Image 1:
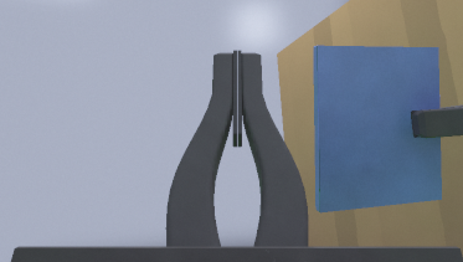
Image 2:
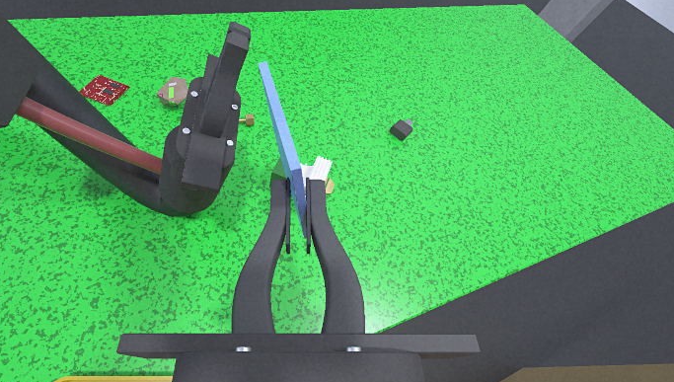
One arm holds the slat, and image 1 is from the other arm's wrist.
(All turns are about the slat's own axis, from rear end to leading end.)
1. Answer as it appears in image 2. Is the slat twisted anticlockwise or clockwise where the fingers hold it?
Anticlockwise
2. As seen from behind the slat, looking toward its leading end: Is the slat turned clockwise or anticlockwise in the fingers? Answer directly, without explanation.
Anticlockwise
